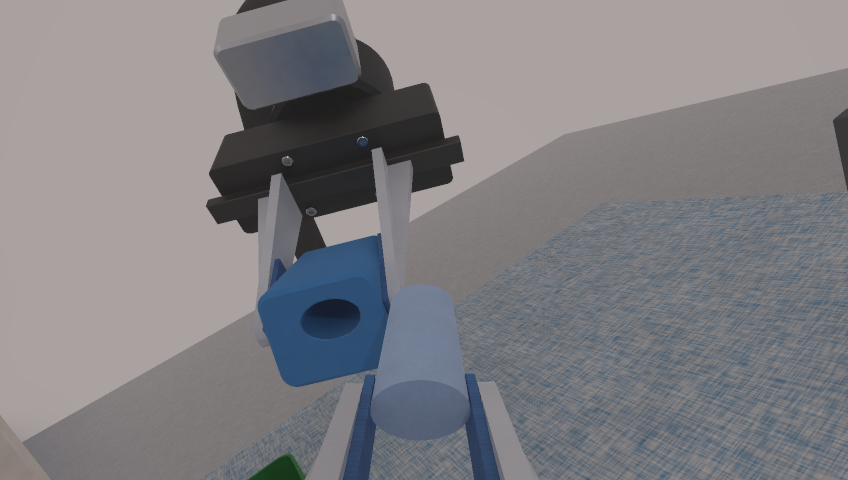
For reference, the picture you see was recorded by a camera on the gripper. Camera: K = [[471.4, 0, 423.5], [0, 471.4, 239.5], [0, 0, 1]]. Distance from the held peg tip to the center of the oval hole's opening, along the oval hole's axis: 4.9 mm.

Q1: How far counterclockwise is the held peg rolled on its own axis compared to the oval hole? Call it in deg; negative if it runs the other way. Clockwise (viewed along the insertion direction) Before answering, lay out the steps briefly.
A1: Across its leading end, its midline runs from (391, 304) to (452, 303)
Matched to the oval hole, that would run from (392, 311) to (451, 297)
So it's rolled about 14° clockwise
So: -14
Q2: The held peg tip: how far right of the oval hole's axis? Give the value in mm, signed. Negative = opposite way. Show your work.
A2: Leading end at (421, 304), oval hole at (330, 319)
Gap along the axis ≈ 4.9 mm
Pushed straight in, it lands at (421, 298)
Its miss has a component of 83.3 px right
Scale that way ≈ 3.38 px/mm
Offset = 83.3 / 3.38 = 24.6 mm
So: 24.6
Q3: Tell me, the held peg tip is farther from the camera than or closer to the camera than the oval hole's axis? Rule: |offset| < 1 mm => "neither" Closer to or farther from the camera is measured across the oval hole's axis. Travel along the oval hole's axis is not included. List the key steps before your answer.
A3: Leading end at (421, 304), oval hole at (330, 319)
Gap along the axis ≈ 4.9 mm
Pushed straight in, it lands at (421, 298)
Its miss has a component of 42.1 px closer to the camera
Scale that way ≈ 3.18 px/mm
Offset = 42.1 / 3.18 = 13.2 mm
So: Closer
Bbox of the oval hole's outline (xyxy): [300, 299, 360, 339]
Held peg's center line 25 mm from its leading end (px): (421, 341)
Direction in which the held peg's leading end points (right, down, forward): [0.00, -0.22, 0.98]
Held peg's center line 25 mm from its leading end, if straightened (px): (422, 341)
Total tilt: 1 degree
